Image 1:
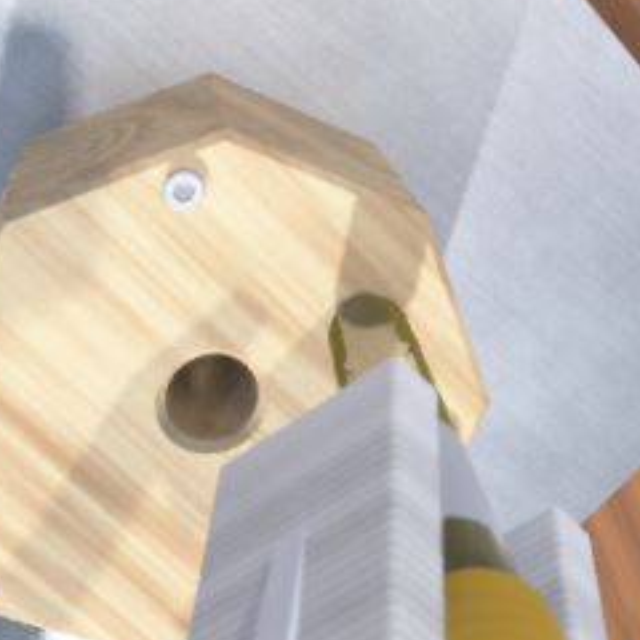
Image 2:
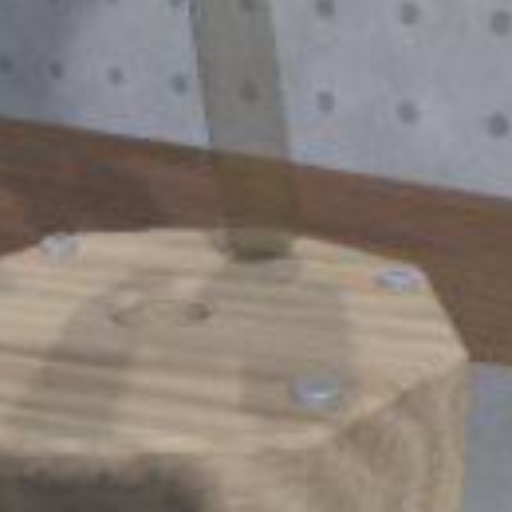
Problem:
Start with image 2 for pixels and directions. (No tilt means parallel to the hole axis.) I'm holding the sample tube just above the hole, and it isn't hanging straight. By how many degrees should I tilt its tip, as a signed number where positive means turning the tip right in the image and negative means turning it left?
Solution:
-7°
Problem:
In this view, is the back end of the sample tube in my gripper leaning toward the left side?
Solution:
Yes
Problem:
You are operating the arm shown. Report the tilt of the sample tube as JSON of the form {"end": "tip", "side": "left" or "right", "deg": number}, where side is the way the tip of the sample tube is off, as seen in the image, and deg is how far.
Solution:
{"end": "tip", "side": "right", "deg": 7}
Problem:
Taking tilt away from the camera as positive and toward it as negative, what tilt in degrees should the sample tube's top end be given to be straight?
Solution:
-3°
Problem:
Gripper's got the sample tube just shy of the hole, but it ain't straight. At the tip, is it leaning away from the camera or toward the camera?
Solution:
Toward
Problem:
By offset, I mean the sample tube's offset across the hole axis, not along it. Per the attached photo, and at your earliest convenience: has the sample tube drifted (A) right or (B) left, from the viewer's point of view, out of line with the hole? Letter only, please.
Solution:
A
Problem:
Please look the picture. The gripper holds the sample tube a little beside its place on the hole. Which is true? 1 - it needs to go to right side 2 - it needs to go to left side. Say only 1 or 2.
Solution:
2
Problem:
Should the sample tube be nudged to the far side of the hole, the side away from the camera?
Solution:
No
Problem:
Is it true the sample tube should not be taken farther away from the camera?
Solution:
Yes
